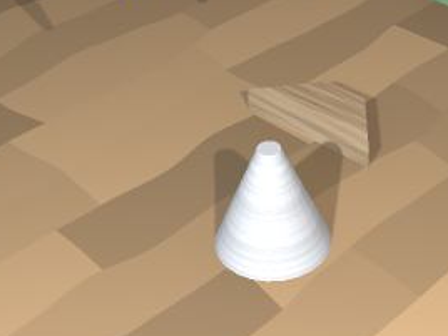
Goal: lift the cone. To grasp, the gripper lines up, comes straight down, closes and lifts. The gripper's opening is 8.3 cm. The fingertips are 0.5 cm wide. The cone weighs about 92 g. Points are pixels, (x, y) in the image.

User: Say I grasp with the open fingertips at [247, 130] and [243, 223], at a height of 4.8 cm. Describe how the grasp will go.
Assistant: A finger catches its edge, and pushes it aside.
